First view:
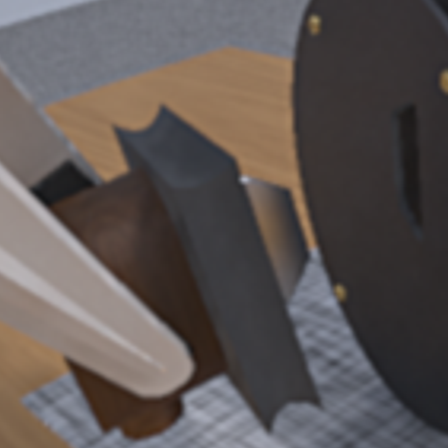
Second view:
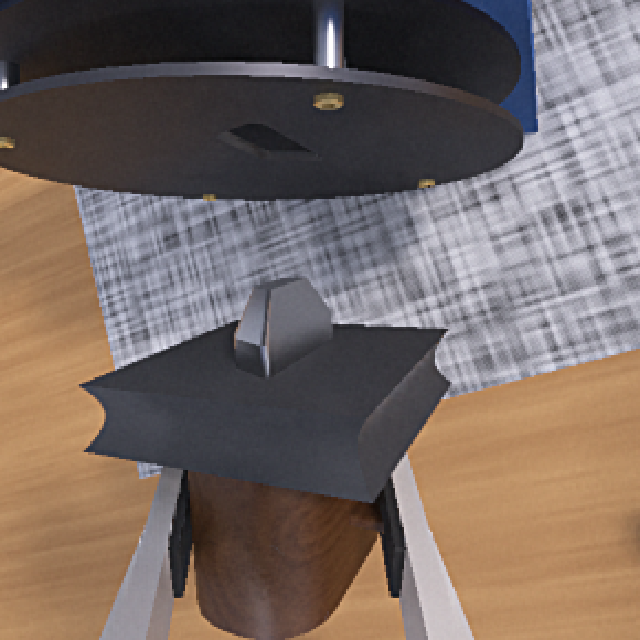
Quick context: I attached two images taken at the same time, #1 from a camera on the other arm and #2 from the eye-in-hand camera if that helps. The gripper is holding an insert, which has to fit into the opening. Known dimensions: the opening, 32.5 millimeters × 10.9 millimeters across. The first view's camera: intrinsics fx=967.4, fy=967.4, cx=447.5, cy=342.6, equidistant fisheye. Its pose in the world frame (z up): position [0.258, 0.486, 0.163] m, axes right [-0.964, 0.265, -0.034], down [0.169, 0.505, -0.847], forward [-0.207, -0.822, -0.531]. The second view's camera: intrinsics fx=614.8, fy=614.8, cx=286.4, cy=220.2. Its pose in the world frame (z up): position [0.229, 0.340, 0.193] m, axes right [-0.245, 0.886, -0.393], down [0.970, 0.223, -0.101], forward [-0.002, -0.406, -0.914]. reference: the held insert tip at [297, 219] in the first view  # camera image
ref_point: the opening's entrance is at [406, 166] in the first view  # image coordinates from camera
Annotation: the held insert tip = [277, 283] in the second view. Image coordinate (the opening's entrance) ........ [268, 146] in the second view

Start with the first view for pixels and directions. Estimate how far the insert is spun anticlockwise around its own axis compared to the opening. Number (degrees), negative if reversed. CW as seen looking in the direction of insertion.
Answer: 4

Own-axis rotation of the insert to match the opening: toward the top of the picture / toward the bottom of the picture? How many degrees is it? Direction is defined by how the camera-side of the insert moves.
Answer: 4° down

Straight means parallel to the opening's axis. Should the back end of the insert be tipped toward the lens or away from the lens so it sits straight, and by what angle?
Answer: Toward the lens, 4°

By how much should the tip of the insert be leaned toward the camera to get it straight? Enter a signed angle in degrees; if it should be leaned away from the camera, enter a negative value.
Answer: -4°

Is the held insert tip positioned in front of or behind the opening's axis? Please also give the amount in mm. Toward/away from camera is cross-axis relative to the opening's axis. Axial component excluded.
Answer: 3 mm behind

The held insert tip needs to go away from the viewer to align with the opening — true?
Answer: no

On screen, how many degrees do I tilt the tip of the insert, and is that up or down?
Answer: 9°, down

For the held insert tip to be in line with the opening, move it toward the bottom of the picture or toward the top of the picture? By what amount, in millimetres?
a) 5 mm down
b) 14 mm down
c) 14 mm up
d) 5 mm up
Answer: d

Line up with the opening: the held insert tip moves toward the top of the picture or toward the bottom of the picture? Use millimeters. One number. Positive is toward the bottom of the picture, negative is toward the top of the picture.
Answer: -5

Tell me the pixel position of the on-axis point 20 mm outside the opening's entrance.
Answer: [327, 186]

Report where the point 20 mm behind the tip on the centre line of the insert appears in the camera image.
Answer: [215, 256]

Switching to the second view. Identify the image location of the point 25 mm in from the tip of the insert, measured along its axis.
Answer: [285, 400]

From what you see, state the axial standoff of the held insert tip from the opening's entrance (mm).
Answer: 28

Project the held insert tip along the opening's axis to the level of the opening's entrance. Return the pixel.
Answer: [278, 152]

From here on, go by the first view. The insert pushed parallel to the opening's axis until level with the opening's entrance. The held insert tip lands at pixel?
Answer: [406, 189]

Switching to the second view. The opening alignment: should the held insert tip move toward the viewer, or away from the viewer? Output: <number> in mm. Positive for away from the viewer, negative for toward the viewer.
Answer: -6

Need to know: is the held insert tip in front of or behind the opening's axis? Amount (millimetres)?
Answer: 6 mm behind
